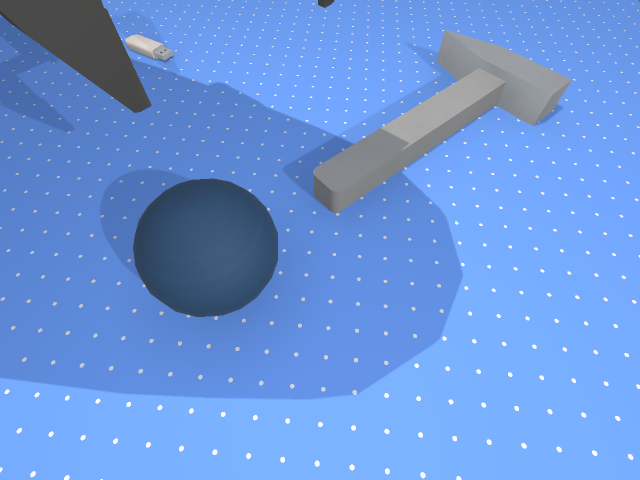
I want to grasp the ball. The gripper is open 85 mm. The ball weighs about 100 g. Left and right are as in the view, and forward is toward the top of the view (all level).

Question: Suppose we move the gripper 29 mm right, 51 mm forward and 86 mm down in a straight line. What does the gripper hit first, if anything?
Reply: Nothing
